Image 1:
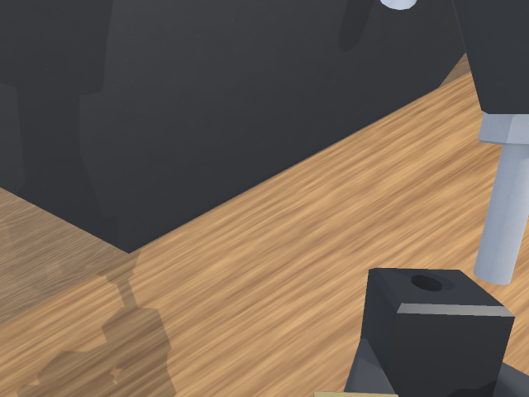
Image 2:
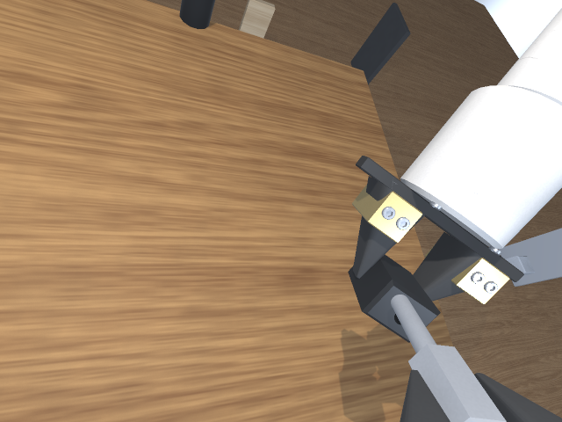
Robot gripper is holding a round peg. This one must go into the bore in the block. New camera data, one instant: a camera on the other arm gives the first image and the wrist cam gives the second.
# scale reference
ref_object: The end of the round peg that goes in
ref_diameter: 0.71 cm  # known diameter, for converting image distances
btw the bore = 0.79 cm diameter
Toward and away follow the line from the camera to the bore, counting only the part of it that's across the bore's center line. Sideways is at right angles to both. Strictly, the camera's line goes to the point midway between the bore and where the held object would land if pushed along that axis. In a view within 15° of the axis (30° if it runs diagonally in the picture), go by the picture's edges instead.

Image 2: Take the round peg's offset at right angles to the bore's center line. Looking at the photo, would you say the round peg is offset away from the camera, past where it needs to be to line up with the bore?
No

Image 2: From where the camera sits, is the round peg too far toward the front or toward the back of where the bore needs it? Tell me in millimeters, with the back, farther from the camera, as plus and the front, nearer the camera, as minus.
-12.7 mm

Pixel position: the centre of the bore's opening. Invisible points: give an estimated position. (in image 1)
[426, 282]

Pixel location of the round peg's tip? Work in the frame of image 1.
[491, 276]

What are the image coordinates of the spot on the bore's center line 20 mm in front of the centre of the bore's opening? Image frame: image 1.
[439, 212]

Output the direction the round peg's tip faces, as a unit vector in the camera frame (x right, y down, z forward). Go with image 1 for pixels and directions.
[-0.01, 0.96, 0.26]

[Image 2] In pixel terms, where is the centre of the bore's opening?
[403, 317]

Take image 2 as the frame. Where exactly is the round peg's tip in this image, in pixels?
[399, 302]

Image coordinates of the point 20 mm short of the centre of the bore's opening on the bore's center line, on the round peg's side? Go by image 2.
[422, 351]

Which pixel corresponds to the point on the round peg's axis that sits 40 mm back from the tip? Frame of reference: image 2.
[447, 386]

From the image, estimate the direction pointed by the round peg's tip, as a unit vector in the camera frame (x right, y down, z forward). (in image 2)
[0.05, -0.29, 0.96]

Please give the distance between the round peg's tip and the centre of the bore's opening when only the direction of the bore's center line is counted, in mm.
6.4 mm

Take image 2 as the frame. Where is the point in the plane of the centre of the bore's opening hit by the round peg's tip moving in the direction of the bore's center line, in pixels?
[394, 293]

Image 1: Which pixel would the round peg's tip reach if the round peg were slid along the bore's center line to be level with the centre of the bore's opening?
[485, 299]

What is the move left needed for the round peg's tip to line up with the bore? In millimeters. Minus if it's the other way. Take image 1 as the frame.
12.8

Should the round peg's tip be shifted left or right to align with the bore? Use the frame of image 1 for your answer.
Left
